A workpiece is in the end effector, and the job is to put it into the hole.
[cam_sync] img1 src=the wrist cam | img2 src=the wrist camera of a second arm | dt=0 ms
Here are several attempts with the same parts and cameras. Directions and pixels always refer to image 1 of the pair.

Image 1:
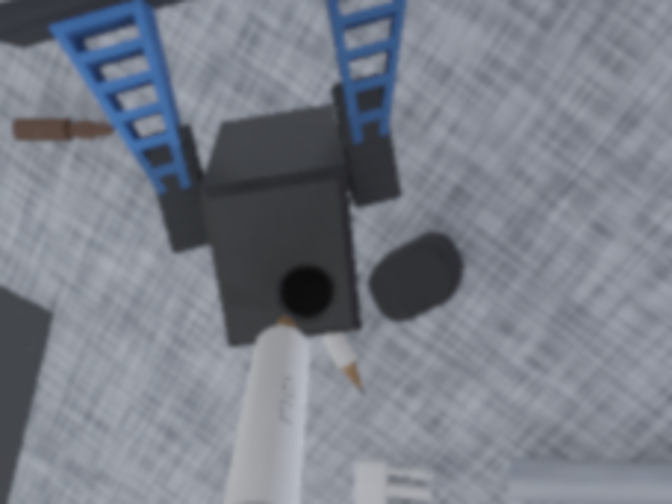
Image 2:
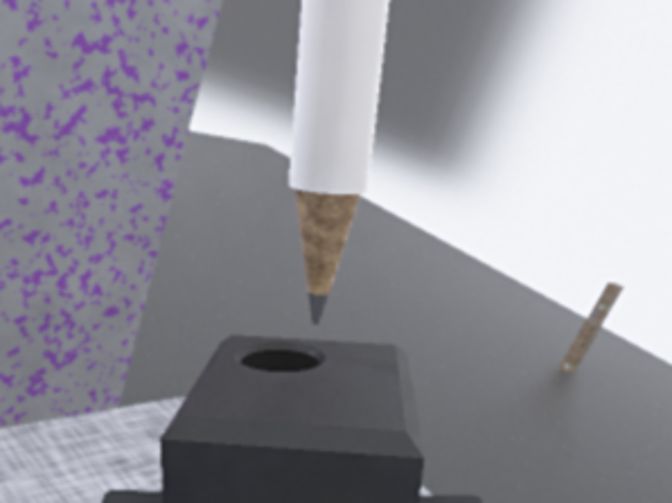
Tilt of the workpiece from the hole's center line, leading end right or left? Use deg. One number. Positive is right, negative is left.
2.7
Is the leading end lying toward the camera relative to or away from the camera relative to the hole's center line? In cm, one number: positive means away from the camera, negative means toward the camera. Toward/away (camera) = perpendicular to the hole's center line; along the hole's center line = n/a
0.3
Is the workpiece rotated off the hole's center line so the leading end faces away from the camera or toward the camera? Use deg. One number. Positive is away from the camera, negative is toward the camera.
0.2
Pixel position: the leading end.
(286, 316)

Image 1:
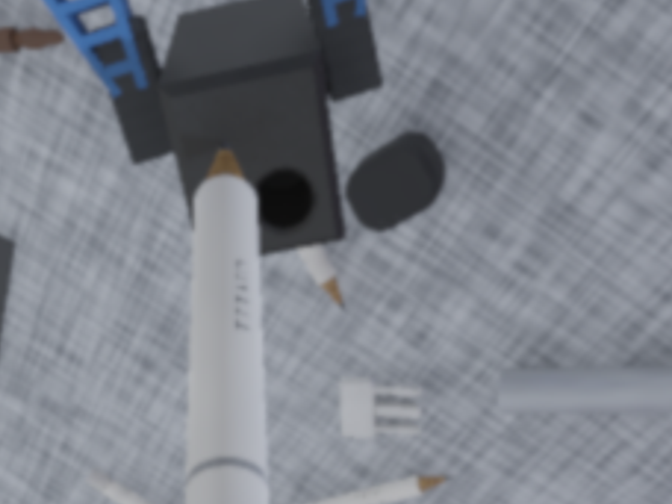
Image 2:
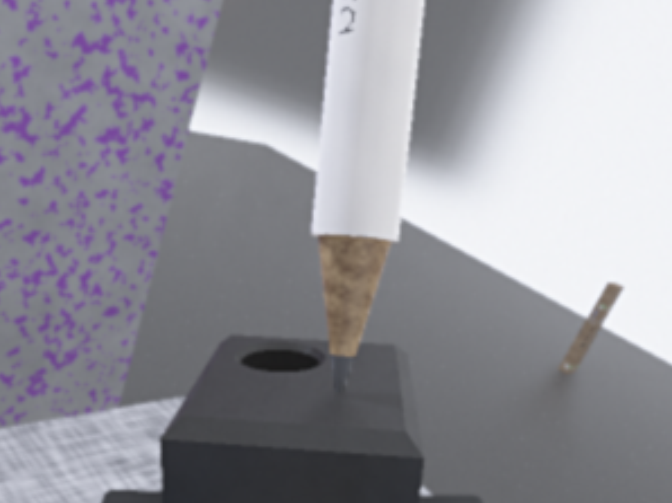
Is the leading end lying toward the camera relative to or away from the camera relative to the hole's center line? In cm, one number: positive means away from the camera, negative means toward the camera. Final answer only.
-1.1
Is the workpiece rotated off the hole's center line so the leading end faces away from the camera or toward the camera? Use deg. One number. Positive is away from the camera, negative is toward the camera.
-14.0
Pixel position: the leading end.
(225, 143)

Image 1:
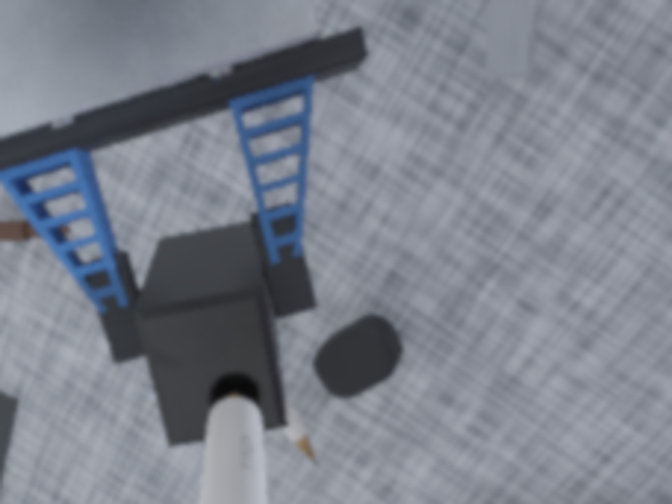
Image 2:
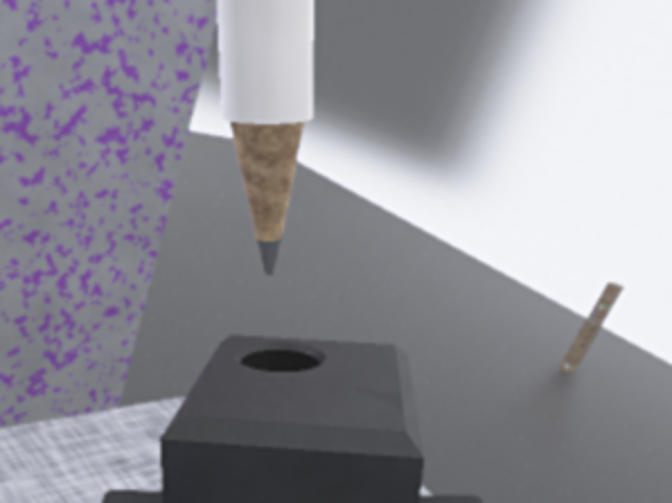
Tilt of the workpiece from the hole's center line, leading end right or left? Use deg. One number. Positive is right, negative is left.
0.1
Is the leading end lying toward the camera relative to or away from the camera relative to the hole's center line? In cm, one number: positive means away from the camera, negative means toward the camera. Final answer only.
-0.5
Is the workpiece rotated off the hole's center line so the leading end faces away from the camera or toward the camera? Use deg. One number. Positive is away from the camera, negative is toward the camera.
5.8
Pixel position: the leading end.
(235, 396)

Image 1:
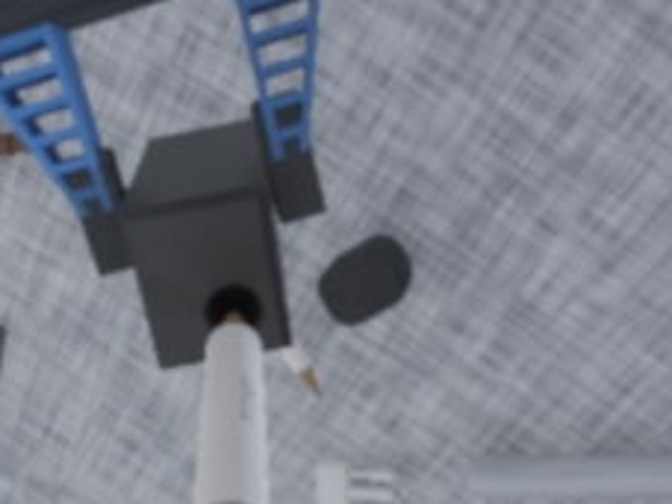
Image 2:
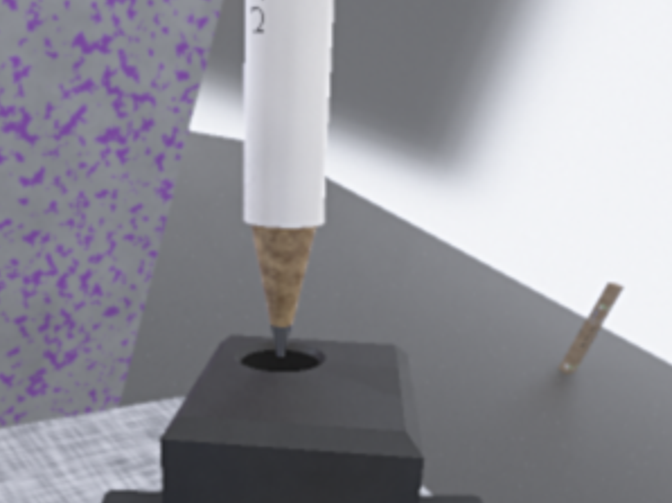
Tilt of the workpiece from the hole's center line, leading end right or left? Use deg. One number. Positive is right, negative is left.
0.0
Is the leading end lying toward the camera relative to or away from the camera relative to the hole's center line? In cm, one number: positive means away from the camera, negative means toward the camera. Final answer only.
0.0
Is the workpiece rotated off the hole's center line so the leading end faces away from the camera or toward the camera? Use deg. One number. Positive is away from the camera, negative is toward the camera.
0.0
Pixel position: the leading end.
(234, 313)

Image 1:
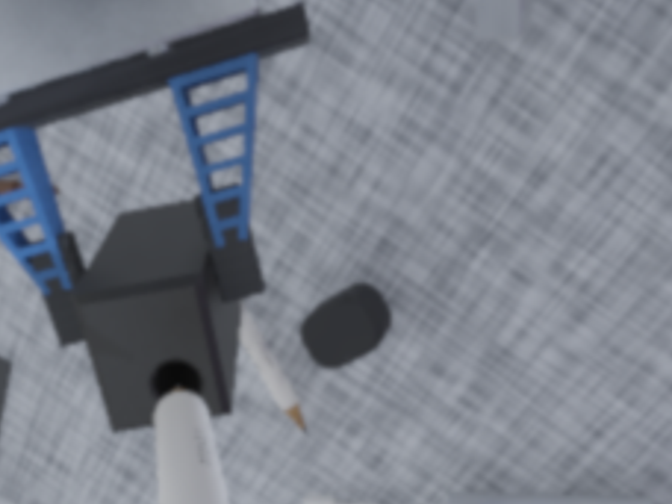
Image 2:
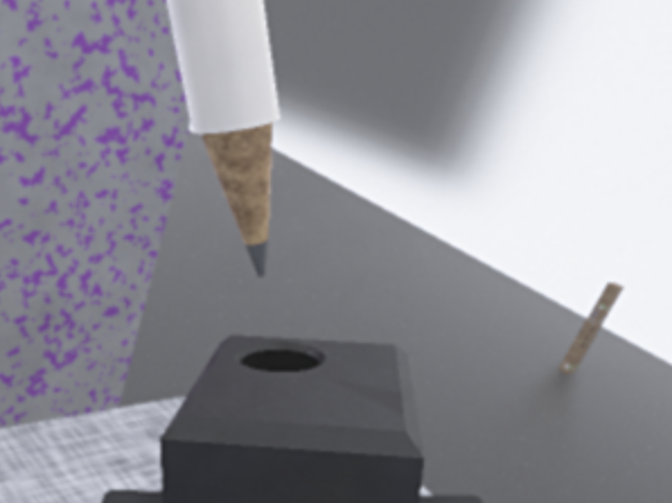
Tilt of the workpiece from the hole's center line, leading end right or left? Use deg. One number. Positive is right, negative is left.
-5.8
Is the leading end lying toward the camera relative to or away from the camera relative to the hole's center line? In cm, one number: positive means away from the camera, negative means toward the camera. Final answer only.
-0.4
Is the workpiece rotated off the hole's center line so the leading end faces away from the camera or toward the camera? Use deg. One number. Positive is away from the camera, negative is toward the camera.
9.7
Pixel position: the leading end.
(177, 389)
